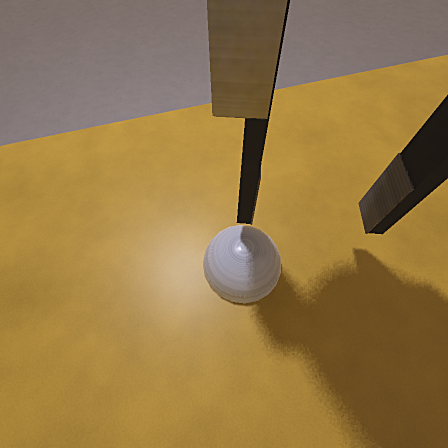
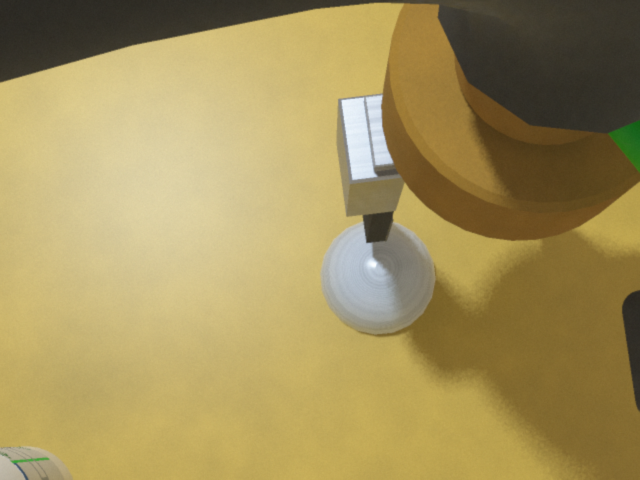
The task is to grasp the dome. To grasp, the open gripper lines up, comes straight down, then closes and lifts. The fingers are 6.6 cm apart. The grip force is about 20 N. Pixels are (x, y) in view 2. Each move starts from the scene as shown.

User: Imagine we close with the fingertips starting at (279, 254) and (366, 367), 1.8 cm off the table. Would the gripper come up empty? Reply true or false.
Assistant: true

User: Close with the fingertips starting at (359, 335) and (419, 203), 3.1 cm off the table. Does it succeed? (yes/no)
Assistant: no

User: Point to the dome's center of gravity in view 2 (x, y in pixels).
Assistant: (378, 273)
